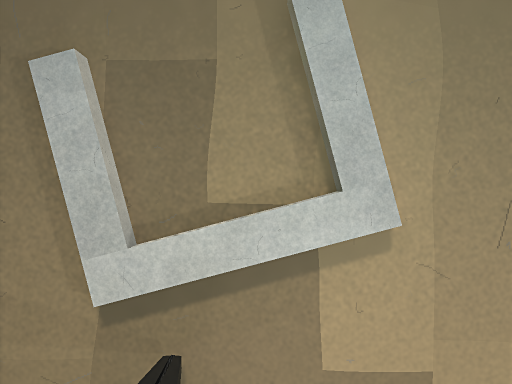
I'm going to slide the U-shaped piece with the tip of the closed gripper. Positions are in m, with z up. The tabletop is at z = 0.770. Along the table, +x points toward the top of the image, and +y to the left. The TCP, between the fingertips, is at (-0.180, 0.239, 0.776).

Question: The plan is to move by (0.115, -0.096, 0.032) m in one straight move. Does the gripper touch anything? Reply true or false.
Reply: false
